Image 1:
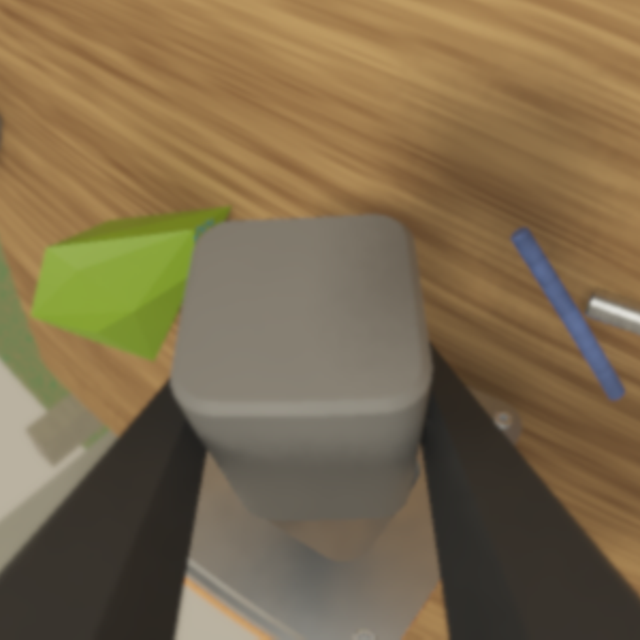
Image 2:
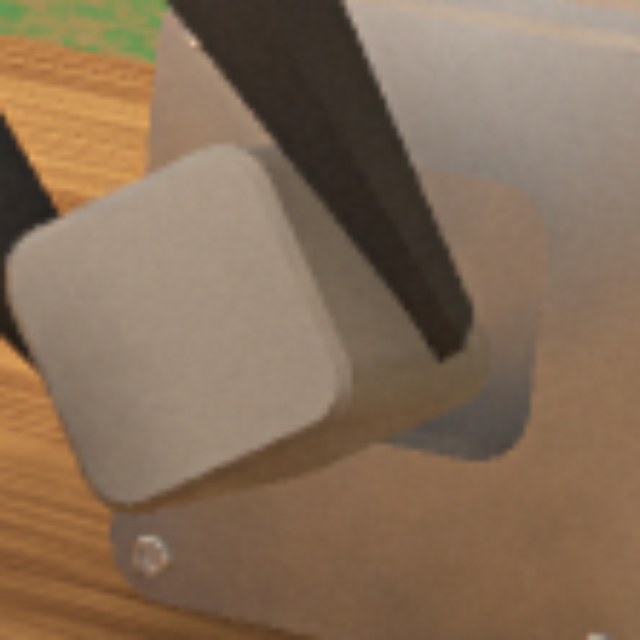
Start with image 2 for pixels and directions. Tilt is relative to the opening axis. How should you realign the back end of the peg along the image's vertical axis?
Tilt it down

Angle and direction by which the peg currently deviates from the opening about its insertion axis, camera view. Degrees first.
34° counterclockwise

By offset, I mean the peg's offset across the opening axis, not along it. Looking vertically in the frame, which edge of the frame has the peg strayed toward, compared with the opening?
The top edge

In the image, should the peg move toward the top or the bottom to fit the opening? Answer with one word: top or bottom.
bottom

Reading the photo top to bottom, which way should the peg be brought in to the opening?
Toward the bottom
